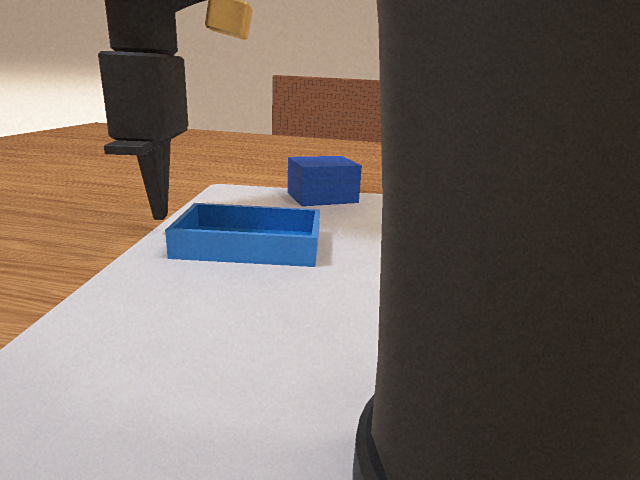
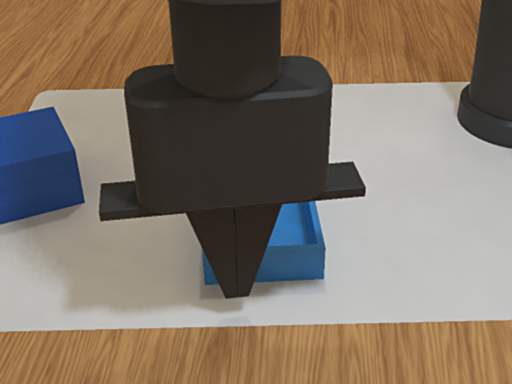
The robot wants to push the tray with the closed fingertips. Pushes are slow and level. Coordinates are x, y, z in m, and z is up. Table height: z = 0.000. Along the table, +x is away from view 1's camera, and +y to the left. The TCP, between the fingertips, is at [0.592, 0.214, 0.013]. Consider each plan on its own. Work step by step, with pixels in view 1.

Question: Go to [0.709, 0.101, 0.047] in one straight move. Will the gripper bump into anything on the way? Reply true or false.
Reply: Path of the gripper's tip: [160, 218] to [304, 157]
Height above the table: 0.013 m to 0.047 m
After 0.028 m, a finger hits the tray at [193, 203].
Answer: true

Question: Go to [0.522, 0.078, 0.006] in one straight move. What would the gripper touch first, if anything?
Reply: Path of the gripper's tip: [160, 218] to [326, 269]
Height above the table: 0.013 m to 0.006 m
After 0.021 m, a finger hits the tray at [181, 215].
Answer: The tray
